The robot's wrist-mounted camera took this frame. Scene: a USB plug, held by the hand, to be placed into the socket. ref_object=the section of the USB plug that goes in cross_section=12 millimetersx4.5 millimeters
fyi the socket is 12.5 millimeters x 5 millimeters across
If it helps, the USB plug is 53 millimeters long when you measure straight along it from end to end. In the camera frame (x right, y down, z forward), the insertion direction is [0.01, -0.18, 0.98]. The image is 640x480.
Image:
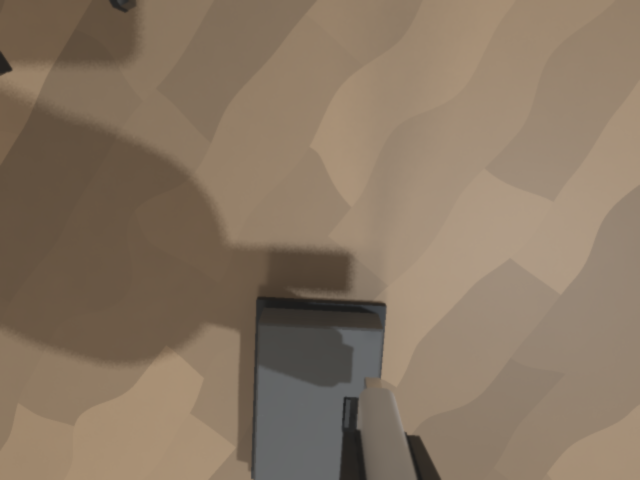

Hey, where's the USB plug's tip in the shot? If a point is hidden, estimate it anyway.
(370, 396)
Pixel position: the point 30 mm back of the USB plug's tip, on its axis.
(382, 464)
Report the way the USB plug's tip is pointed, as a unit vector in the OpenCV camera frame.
[0.02, -0.19, 0.98]
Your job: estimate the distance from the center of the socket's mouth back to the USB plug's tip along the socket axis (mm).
15 mm
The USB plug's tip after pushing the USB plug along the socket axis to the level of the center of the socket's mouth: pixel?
(366, 372)
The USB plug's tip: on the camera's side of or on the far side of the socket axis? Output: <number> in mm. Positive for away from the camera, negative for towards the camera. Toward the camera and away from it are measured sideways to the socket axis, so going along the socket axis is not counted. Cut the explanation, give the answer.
-14
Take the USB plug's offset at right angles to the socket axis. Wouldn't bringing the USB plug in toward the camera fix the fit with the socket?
No
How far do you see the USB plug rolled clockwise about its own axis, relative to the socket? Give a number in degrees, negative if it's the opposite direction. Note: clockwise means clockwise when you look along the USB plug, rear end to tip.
0
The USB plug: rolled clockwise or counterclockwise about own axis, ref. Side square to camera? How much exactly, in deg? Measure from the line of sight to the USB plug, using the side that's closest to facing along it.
Clockwise, 13°
